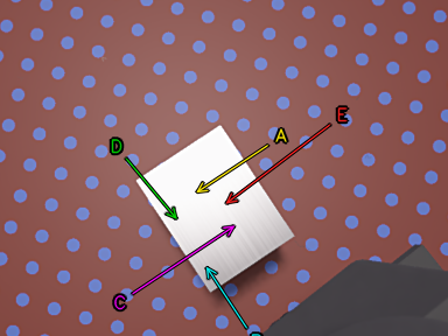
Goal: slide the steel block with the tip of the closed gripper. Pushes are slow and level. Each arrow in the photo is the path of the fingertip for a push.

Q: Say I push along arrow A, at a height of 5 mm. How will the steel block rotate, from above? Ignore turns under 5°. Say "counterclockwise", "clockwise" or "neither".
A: counterclockwise
